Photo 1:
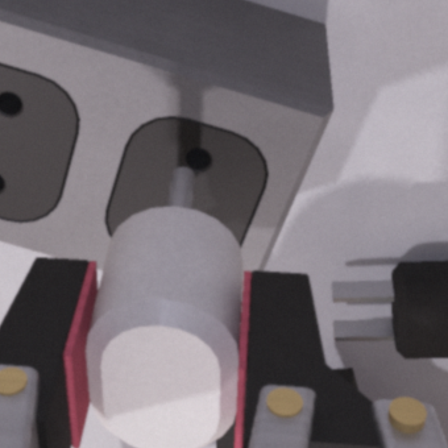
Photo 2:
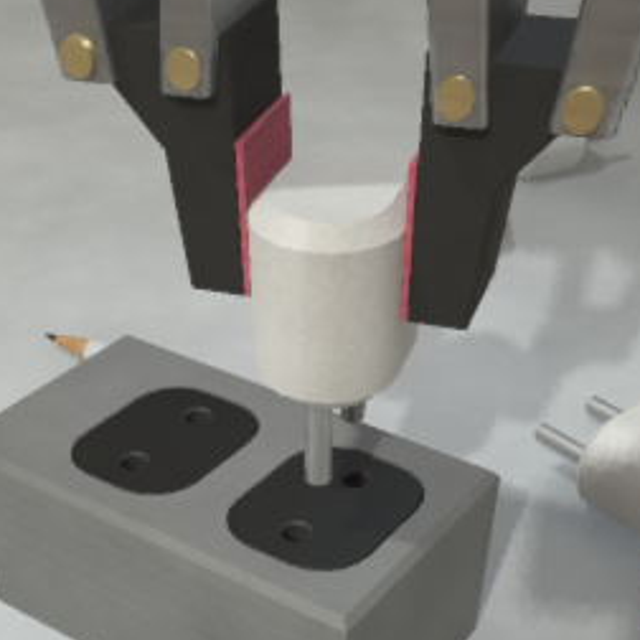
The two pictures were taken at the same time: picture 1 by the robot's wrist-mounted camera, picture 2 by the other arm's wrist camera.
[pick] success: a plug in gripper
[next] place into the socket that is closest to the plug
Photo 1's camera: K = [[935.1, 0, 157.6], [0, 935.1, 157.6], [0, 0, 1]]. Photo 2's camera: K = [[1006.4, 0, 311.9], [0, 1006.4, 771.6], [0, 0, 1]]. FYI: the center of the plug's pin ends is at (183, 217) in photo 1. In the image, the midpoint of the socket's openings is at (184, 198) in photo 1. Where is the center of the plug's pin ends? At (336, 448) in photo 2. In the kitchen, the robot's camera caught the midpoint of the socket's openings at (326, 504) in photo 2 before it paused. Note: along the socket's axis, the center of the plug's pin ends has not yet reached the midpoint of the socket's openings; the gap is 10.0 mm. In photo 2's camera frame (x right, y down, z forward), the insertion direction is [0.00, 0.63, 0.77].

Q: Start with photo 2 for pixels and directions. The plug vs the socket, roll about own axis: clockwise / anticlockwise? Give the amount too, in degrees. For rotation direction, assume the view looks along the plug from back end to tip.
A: anticlockwise, 16°
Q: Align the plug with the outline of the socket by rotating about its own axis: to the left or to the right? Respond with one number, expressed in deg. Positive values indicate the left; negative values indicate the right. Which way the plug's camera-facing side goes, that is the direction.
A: 16
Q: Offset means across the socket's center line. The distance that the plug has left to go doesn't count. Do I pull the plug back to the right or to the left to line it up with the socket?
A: left
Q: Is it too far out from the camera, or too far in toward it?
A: Too far out from the camera, 2.3 mm.
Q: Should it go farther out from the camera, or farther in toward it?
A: Farther in toward the camera, 2.3 mm.
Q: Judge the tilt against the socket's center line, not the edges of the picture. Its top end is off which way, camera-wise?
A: Toward the camera.
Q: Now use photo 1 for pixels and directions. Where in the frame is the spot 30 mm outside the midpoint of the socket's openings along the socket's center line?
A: (168, 297)
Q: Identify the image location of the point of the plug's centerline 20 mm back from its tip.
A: (174, 288)
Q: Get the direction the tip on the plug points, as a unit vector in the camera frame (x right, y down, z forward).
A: [0.10, -0.55, 0.83]
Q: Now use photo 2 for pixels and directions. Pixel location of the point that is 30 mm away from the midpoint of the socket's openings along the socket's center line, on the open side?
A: (328, 343)
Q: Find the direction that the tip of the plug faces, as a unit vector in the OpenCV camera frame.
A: [0.00, 0.61, 0.79]
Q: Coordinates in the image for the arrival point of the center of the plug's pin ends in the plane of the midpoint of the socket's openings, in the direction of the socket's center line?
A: (335, 496)
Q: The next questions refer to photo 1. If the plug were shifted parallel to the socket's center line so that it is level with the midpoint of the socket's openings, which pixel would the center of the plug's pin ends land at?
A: (188, 187)
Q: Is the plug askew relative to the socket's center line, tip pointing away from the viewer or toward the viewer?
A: toward
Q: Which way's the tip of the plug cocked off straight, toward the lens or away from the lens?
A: Toward
